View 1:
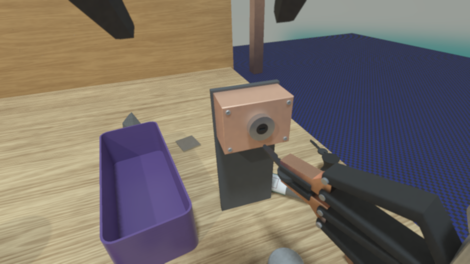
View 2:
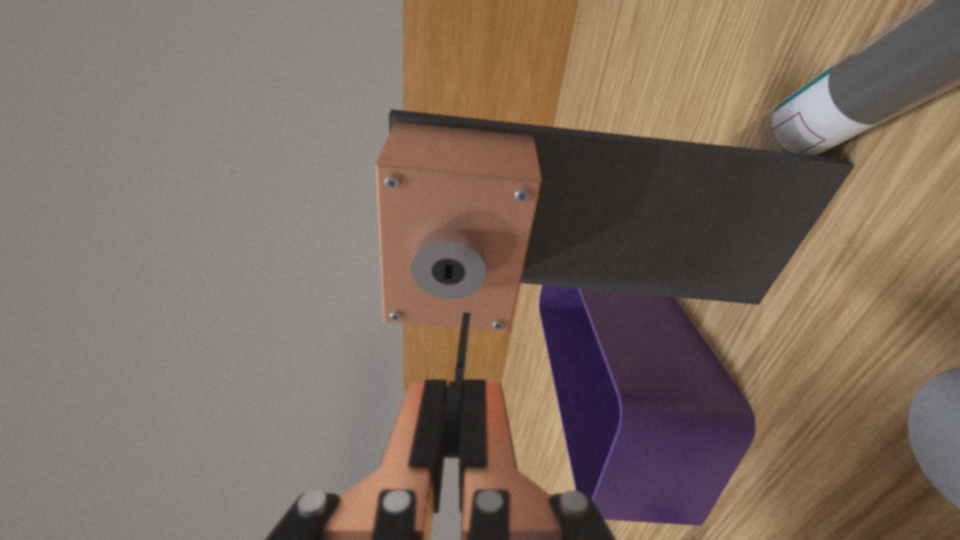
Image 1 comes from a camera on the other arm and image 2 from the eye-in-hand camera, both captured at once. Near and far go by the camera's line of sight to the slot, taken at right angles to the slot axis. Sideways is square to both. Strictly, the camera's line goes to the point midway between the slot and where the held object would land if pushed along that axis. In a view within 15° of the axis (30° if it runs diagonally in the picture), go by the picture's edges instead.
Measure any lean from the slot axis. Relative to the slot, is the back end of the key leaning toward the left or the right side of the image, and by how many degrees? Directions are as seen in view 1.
Toward the right side, 5 degrees
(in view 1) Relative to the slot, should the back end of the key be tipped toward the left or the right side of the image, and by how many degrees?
Toward the left side, 5 degrees
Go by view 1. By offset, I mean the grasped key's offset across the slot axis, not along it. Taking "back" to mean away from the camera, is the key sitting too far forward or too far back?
too far back
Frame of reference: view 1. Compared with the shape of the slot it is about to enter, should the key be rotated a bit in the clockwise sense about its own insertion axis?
Yes
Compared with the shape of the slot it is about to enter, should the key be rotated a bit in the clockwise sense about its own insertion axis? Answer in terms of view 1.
Yes
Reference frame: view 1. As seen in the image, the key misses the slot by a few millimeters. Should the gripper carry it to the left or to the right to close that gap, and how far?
To the right, 7.8 mm
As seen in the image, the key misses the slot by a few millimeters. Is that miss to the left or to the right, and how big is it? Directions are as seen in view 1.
To the left, 7.8 mm
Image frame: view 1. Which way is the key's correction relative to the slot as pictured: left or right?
Right
